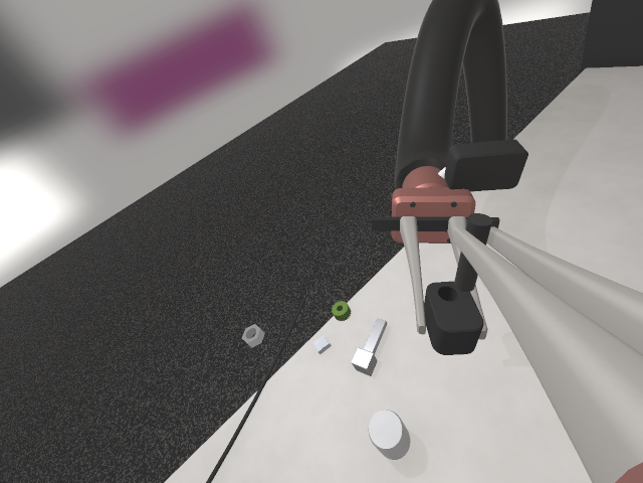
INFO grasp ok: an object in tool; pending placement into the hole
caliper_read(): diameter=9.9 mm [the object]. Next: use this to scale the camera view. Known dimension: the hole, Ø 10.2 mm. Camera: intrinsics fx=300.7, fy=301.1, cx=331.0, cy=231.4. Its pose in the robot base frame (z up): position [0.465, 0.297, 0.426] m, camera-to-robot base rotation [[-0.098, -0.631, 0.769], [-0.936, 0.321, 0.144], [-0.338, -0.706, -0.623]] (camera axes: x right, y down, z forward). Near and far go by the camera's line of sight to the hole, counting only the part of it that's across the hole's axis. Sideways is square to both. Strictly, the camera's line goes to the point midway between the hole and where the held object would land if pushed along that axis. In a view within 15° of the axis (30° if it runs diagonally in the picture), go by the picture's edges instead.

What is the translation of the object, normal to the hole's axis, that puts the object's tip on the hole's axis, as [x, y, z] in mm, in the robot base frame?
[4.0, 5.2, 1.3]
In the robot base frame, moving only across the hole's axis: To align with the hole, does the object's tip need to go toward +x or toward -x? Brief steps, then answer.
Move to the right ≈ -6.7 mm, along [-0.54, -0.82, -0.20]
Move further from the camera ≈ 0.5 mm, along [0.84, -0.52, -0.15]
x: -6.7 × -0.54 + 0.5 × 0.84 = 4.0 mm
=> +x
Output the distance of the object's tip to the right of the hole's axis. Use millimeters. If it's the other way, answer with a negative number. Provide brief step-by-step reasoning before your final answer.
Tip at (464, 284), hole at (448, 293)
Gap along the axis ≈ 10.6 mm
Pushed straight in, it lands at (460, 297)
Its miss has a component of 13.4 px to the right
Scale that way ≈ 2.01 px/mm
Offset = 13.4 / 2.01 = 6.7 mm
=> 6.7
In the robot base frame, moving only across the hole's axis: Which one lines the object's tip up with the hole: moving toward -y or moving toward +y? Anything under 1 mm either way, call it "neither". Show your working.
Move to the right ≈ -6.7 mm, along [-0.54, -0.82, -0.20]
Move further from the camera ≈ 0.5 mm, along [0.84, -0.52, -0.15]
y: -6.7 × -0.82 + 0.5 × -0.52 = 5.2 mm
=> +y
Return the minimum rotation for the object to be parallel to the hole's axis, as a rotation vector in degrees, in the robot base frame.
[-1, -3, -1]
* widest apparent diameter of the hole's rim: 20 px
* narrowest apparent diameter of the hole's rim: 14 px
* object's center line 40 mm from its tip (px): (479, 220)
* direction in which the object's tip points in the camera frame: [0.09, 0.81, 0.59]
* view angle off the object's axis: 46°
